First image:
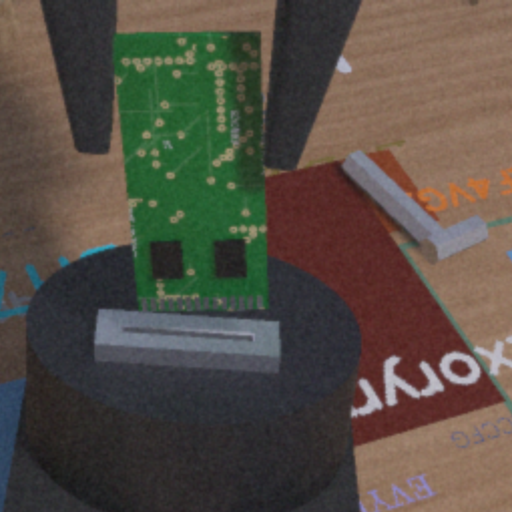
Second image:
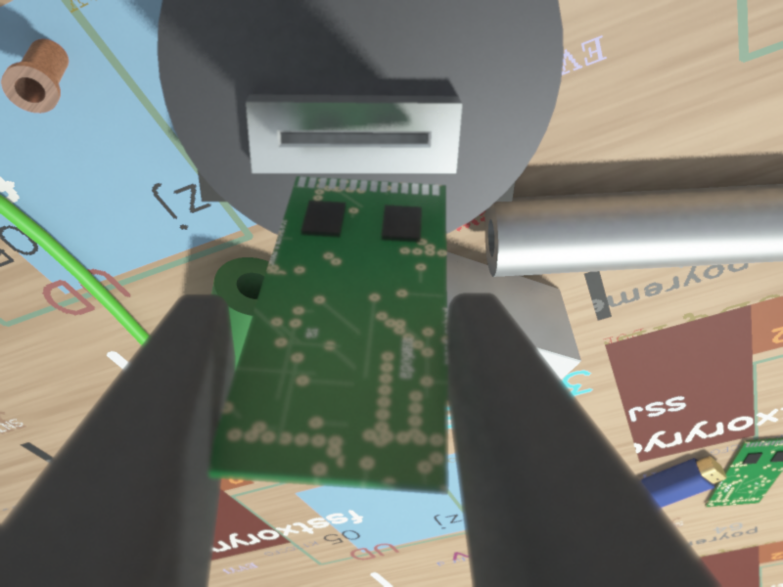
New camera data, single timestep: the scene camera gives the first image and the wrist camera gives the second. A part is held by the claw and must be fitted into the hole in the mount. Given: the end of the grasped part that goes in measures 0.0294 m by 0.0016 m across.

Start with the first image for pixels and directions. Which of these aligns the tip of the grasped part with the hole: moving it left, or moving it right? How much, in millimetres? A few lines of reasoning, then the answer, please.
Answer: Leading end at [203, 308], hole at [188, 332]
Gap along the axis ≈ 10.1 mm
Pushed straight in, it lands at [200, 345]
Its miss has a component of 13.3 px right
Scale that way ≈ 4.3 px/mm
Offset = 13.3 / 4.3 = 3.1 mm
Answer: 3.1 mm left
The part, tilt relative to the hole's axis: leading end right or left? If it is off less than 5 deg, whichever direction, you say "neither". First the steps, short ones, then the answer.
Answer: Leading end at [203, 308]
50 mm back along its center line: [191, 117]
If it were straight, that would be at [220, 105]
The difference has a component of 27.5 px left
At about 4.85 px/mm, that's 27.5 / 4.85 = 5.7 mm
Its back end leans asin(5.7 / 50) = 7° that way, so its leading end points right
Answer: right
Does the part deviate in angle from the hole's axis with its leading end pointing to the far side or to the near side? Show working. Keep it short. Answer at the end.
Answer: Leading end at [203, 308]
50 mm back along its center line: [191, 117]
If it were straight, that would be at [220, 105]
The difference has a component of 12.2 px to the near side
At about 2.09 px/mm, that's 12.2 / 2.09 = 5.8 mm
Its back end leans asin(5.8 / 50) = 7° that way, so its leading end points to the far side
Answer: far side
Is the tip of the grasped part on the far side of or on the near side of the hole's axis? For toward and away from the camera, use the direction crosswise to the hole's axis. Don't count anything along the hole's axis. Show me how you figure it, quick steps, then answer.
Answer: The first image: leading end at [203, 308], hole at [188, 332]
The second image: leading end at [371, 183], hole at [355, 139]
Let g be the gap along the axis, d the offset away from the first image's camera, and s the offset to the right in the first image
s ≈ 3.1 mm
In the first image it looks 5.6 mm out along the axis: 0.84 g + 0.54 d = 5.6
In the second image it looks 8.7 mm out along the axis: 0.36 g - 0.93 d + 0.07 s = 8.7
Solving: g = 10.0 mm, d = -5.2 mm
Answer: near side
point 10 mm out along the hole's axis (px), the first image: [191, 296]
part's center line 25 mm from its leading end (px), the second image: [359, 260]
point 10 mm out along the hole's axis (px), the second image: [356, 158]
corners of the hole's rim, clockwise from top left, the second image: [279, 132], [429, 133], [428, 145], [280, 144]
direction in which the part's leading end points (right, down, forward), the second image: [0.06, -0.64, 0.76]
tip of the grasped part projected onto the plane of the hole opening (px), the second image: [369, 163]
